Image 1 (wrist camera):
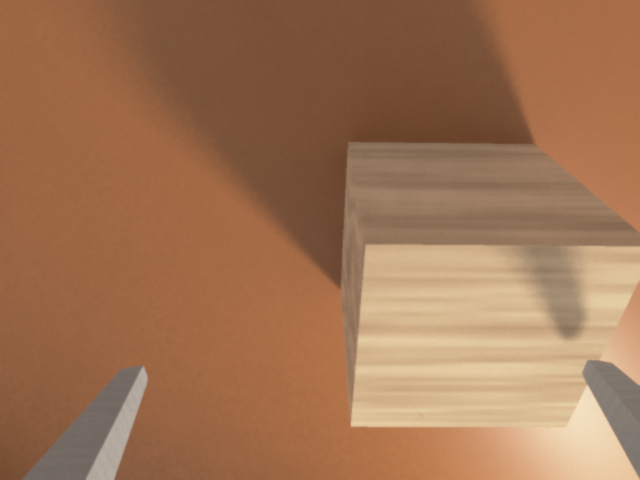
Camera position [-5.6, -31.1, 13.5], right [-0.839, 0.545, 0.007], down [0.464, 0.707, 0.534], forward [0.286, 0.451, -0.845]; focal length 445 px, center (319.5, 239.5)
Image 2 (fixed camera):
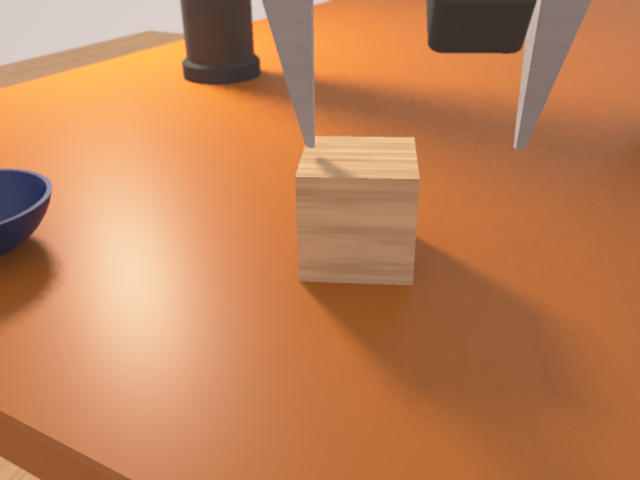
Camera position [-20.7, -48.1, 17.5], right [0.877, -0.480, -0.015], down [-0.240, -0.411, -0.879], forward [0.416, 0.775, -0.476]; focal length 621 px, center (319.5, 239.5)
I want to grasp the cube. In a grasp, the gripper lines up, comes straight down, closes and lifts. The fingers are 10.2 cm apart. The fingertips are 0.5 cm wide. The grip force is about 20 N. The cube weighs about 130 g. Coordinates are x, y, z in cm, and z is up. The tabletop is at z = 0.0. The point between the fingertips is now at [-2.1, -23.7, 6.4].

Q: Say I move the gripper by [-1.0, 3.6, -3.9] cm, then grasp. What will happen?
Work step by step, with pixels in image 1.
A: Open fingertips: [280, 330] and [583, 326]
Their height above the table: 2.4 cm
Way in: clear.
The fingers overlap it by 3.5 cm from their tips.
Width at the pads: 5.8 cm
Once gripped, the pads press on it head-on.
Weight: about 130 g
Center of mass: [449, 275], 2.8 cm horizontally from the middle of where it's gripped
The pads can hold that.
Answer: It's held firmly, and lifts cleanly.
